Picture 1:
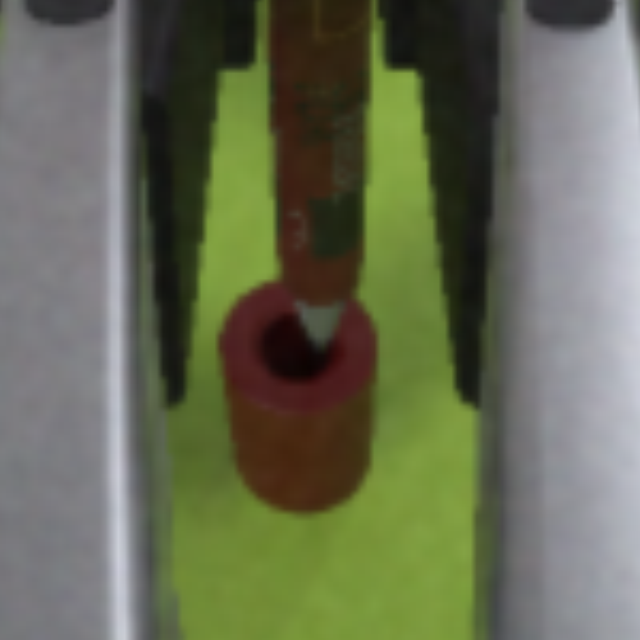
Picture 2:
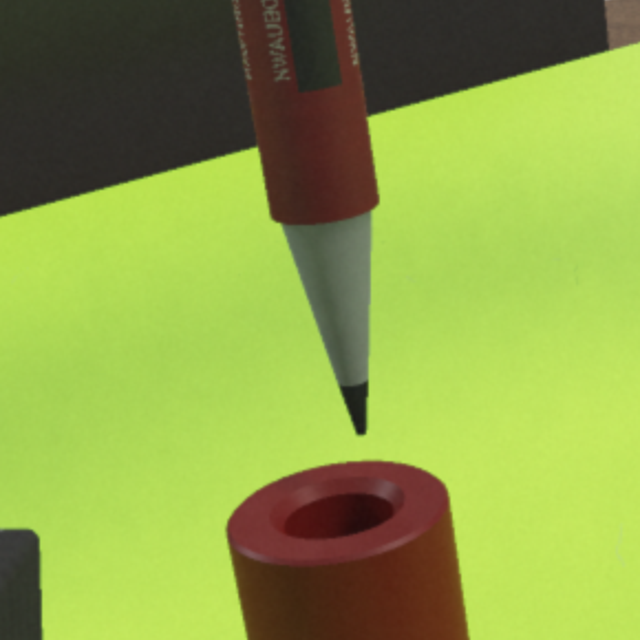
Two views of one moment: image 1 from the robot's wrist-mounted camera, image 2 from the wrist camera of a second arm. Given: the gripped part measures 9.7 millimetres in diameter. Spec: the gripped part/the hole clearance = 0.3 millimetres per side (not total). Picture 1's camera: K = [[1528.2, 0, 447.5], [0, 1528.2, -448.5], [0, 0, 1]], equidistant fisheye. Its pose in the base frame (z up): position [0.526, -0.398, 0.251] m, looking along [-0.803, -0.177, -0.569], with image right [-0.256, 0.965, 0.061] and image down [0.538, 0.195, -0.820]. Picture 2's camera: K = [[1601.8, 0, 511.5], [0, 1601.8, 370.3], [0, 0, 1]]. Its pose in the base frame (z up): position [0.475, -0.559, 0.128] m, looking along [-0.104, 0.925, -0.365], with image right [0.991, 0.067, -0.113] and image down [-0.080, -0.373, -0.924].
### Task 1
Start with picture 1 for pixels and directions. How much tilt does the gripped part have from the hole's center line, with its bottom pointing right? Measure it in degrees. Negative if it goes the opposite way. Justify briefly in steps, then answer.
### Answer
Bottom at (321, 349)
50 mm back along its center line: (319, 139)
If it were straight, that would be at (319, 139)
The difference has a component of 0.0 px left
At about 10.06 px/mm, that's 0.0 / 10.06 = 0.0 mm
Its back end leans asin(0.0 / 50) = 0° that way
So: 0
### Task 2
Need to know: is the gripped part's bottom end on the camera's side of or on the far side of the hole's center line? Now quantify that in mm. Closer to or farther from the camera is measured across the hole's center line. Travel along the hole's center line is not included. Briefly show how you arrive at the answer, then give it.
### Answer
Picture 1: bottom at (321, 349), hole at (298, 342)
Picture 2: bottom at (361, 434), hole at (337, 506)
Let g be the gap along the axis, d the offset away from picture 1's camera, and s the offset to the right in picture 1
s ≈ 2.9 mm
In picture 1 it looks -1.0 mm out along the axis: 0.43 g + 0.9 d - 0.01 s = -1.0
In picture 2 it looks 6.2 mm out along the axis: 0.9 g - 0.04 d + 0.43 s = 6.2
Solving: g = 5.3 mm, d = -3.6 mm
So: 3.6 mm to the camera's side
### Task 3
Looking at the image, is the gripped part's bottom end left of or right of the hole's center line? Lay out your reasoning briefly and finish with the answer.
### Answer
Bottom at (321, 349), hole at (298, 342)
Gap along the axis ≈ 5.4 mm
Pushed straight in, it lands at (321, 366)
Its miss has a component of 22.5 px right
Scale that way ≈ 7.8 px/mm
Offset = 22.5 / 7.8 = 2.9 mm
So: Right
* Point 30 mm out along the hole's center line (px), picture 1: (293, 231)
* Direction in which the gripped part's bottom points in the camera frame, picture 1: [-0.06, 0.82, 0.57]
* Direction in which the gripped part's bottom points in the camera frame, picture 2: [0.11, 0.92, 0.36]
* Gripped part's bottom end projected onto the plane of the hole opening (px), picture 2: (370, 486)
